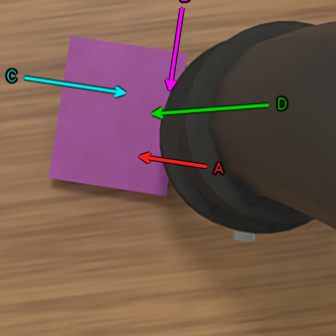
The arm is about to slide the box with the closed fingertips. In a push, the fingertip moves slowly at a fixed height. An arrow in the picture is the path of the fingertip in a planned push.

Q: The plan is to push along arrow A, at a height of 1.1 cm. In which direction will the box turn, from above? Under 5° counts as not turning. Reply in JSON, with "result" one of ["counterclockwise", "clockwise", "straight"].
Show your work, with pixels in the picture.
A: The push goes from (205, 166) to (141, 156).
In the picture, it goes mostly left.
The center of mass is at (118, 117).
The push's line passes below the center of mass.
Pushing left, below the center of mass, turns it clockwise.
Answer: {"result": "clockwise"}
